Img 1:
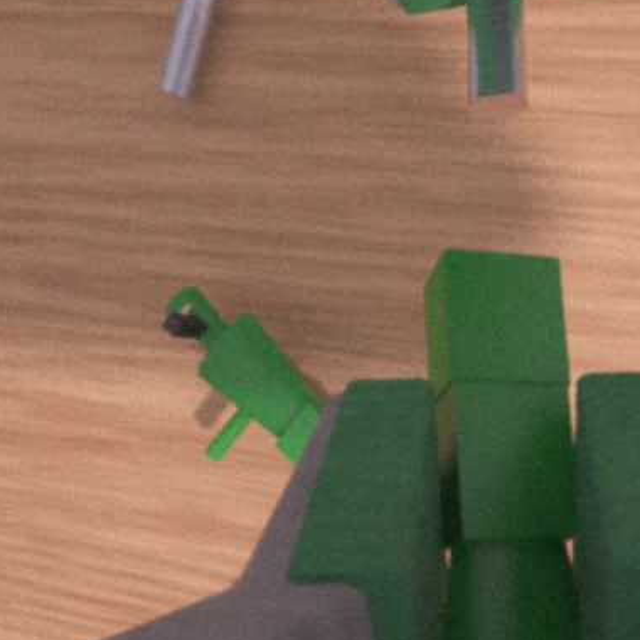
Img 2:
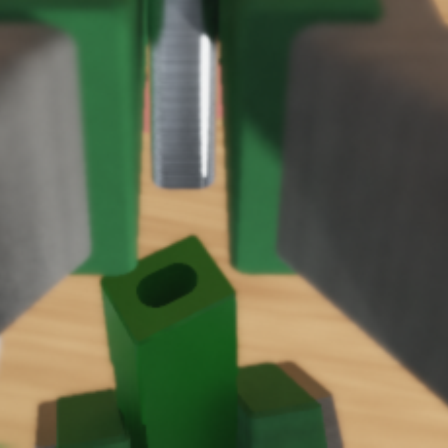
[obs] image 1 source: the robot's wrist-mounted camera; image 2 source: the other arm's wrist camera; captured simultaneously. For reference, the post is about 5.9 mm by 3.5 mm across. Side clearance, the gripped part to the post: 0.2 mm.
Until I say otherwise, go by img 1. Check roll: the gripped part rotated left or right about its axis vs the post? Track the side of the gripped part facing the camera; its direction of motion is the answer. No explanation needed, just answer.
Right
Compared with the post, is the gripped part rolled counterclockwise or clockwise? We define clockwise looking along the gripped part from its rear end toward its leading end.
Clockwise
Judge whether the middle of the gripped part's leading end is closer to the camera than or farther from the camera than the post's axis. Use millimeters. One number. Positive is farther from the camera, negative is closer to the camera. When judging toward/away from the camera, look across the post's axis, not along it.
+1.9
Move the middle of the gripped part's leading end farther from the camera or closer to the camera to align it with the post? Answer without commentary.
Closer
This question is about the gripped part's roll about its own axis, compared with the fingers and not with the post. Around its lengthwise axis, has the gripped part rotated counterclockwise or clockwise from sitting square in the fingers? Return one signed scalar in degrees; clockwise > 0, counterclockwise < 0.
+18.4
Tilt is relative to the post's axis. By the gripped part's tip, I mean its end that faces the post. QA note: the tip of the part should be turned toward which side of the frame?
Right
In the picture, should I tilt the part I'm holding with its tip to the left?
No
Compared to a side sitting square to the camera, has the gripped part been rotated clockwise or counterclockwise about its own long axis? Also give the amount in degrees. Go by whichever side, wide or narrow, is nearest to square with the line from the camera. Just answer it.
18.8° clockwise
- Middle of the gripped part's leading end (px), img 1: (489, 272)
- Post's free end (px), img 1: (498, 106)
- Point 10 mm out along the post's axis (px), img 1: (500, 199)
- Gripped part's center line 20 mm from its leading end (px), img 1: (504, 476)
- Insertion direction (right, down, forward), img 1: [-0.02, -0.97, 0.22]
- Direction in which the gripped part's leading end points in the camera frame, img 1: [-0.07, -0.97, 0.23]
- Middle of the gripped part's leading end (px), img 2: (167, 284)
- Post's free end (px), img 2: (183, 174)
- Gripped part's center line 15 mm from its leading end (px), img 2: (174, 380)
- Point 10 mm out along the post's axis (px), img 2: (183, 252)
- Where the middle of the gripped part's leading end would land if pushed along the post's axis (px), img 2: (165, 161)
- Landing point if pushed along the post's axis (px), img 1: (486, 118)
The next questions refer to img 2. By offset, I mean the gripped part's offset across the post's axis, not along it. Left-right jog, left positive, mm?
-1.5 mm
